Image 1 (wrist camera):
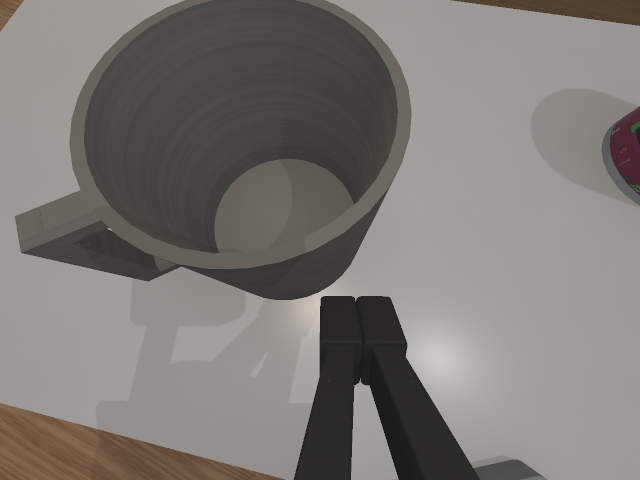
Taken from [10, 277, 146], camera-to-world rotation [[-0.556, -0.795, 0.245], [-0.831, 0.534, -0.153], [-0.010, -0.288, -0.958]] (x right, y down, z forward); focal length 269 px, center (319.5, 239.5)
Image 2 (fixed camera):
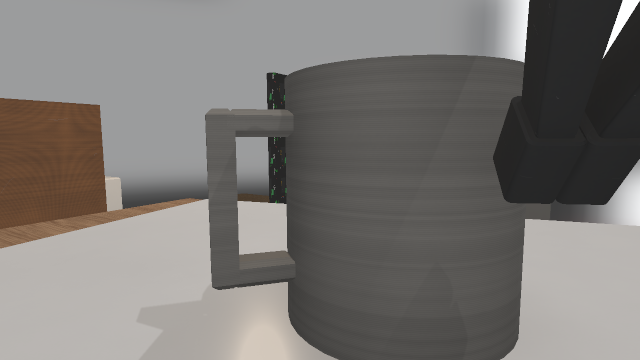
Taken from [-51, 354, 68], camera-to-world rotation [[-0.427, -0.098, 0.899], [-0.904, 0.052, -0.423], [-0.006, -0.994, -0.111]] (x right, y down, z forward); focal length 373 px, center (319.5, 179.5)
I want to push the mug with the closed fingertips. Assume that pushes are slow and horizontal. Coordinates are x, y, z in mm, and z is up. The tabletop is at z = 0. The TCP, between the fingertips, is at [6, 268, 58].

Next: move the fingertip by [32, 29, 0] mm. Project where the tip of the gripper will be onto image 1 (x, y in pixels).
[223, 281]

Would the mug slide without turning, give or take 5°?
No
